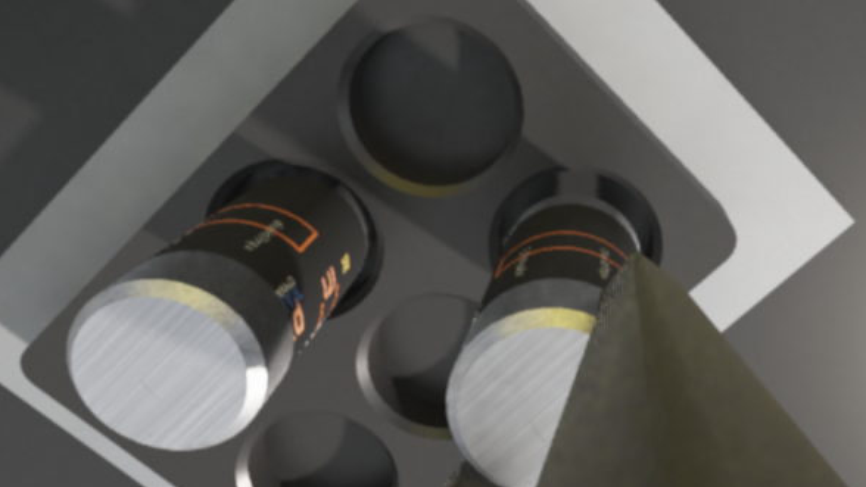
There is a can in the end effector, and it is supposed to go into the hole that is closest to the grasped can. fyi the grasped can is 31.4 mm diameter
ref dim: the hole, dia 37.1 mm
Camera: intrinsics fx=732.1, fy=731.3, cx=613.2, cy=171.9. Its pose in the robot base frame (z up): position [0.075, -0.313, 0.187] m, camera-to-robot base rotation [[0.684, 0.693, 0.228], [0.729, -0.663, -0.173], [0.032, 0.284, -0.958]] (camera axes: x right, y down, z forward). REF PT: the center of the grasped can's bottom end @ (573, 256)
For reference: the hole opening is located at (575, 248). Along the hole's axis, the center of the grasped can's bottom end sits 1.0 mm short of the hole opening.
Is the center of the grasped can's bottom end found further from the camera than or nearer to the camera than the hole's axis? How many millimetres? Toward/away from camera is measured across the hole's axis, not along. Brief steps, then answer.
Leading end at (573, 256), hole at (575, 248)
Gap along the axis ≈ 1.0 mm
Pushed straight in, it lands at (573, 254)
Its miss has a component of 6.4 px further from the camera
Scale that way ≈ 3.94 px/mm
Offset = 6.4 / 3.94 = 1.6 mm
So: 1.6 mm further
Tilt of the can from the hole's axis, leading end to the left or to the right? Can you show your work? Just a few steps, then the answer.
Leading end at (573, 256)
50 mm back along its center line: (559, 357)
If it were straight, that would be at (566, 373)
The difference has a component of 8.0 px to the left
At about 5.95 px/mm, that's 8.0 / 5.95 = 1.3 mm
Its back end leans asin(1.3 / 50) = 1° that way, so its leading end points to the right
So: Right
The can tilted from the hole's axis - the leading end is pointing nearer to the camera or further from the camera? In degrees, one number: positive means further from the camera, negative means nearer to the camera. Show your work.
If it were straight, the can would be seen about 23° from end-on
It's seen about 20° from end-on
Its back end leans 23 - 20 = 3° nearer to the camera, so its leading end points further from the camera
So: 3
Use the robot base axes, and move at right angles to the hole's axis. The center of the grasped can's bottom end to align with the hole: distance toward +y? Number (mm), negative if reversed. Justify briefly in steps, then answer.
Move to the right ≈ 0.5 mm, along [0.73, 0.68, 0.00]
Move further from the camera ≈ -1.6 mm, along [0.68, -0.73, 0.00]
y: 0.5 × 0.68 + -1.6 × -0.73 = 1.5 mm
So: 1.5
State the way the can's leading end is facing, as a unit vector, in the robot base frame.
[0.06, -0.02, -1.00]
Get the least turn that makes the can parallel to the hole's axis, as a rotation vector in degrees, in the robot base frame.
[1, 3, 0]
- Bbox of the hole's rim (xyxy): [497, 173, 654, 318]
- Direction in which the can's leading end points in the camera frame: [-0.01, -0.23, 0.97]
